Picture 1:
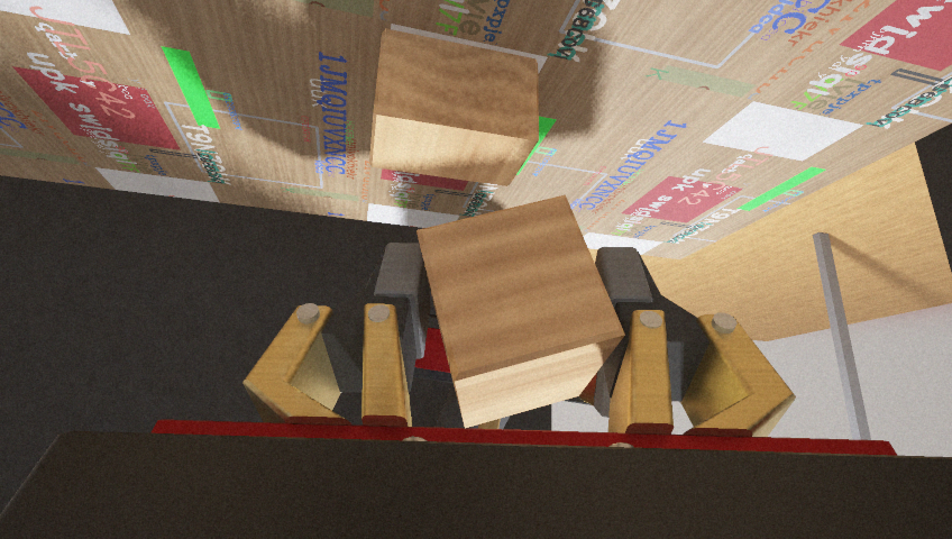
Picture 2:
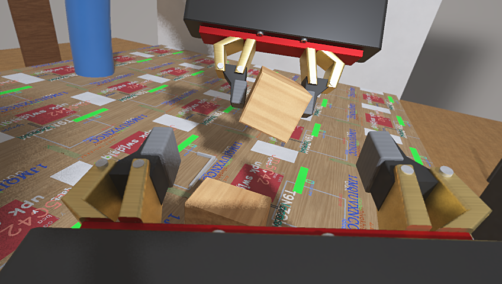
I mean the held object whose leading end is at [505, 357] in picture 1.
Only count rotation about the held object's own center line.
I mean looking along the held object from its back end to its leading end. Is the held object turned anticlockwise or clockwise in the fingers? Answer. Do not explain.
anticlockwise
